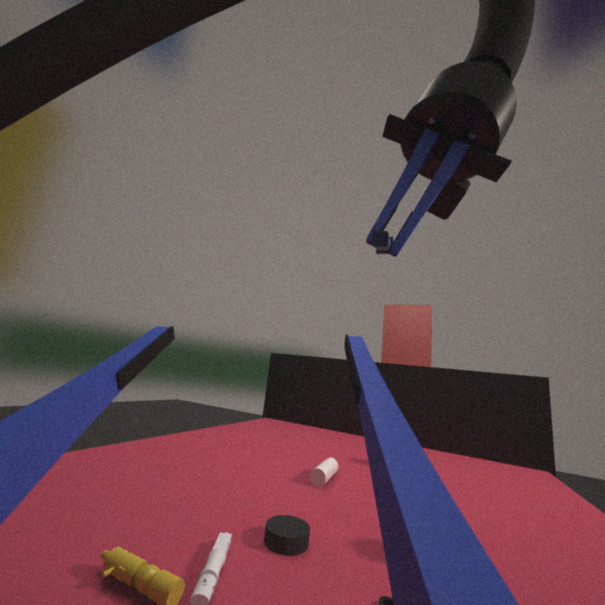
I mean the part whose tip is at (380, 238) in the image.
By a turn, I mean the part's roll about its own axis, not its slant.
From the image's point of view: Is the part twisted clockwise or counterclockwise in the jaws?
Counterclockwise
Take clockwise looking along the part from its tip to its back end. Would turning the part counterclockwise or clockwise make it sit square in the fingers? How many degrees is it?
Clockwise, 27°
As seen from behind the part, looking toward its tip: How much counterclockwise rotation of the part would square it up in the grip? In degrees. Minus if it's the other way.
27
